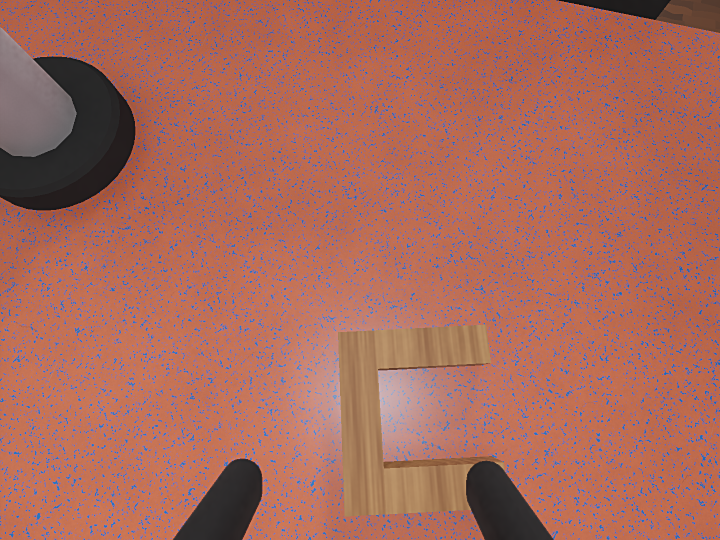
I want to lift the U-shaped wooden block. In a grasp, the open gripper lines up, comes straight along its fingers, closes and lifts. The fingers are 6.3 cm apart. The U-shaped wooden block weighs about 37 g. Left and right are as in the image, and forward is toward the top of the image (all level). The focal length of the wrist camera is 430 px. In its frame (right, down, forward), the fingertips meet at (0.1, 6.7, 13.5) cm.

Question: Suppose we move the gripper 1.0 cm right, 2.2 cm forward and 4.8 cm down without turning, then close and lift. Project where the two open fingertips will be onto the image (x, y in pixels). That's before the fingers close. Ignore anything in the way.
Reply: (315, 405) and (460, 406)

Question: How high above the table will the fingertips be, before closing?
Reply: 2.6 cm

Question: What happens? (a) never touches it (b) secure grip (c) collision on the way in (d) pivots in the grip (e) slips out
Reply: a

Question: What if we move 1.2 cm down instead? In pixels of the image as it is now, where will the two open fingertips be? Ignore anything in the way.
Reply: (271, 475) and (456, 477)

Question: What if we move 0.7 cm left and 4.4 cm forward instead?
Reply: (250, 341) and (434, 342)
